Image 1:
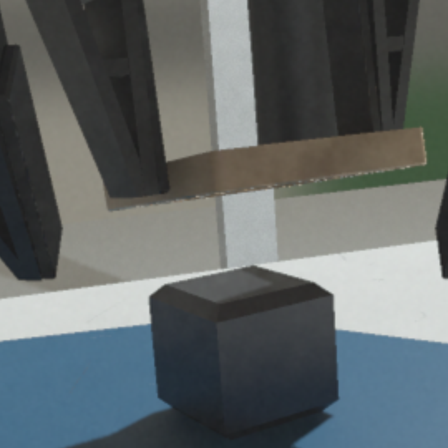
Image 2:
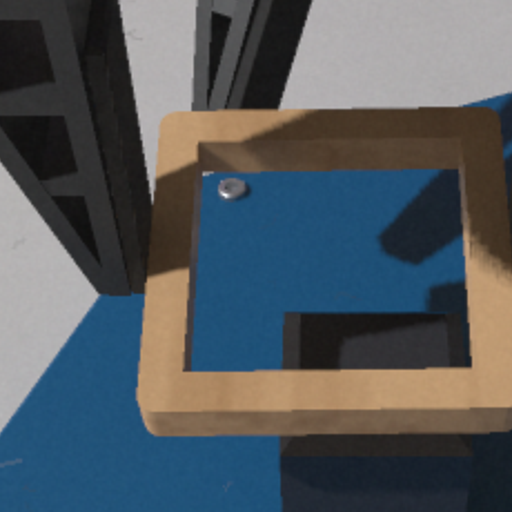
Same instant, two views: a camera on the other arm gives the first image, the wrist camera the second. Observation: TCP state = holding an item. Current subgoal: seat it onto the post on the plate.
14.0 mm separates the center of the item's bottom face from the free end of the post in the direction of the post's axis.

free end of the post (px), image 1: (238, 283)
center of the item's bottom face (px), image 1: (261, 189)
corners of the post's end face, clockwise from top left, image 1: (164, 284), (253, 264), (314, 282), (220, 303)
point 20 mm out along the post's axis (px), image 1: (228, 152)
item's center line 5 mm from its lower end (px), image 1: (256, 156)
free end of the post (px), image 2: (374, 369)
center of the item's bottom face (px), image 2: (331, 277)
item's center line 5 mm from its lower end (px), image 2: (329, 250)
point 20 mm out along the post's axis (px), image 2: (379, 242)
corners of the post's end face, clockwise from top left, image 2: (300, 313), (445, 313), (454, 430), (297, 430)
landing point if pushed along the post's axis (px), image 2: (330, 364)
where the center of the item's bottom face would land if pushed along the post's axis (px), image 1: (267, 278)
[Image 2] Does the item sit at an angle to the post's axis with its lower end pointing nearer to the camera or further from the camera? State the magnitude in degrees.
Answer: 10° further
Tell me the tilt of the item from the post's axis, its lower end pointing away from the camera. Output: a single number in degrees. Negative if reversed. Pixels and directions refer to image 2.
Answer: 10
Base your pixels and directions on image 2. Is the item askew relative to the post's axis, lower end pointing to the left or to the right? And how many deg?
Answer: 1° right
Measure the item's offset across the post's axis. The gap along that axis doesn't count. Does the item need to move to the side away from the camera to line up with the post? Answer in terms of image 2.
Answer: No
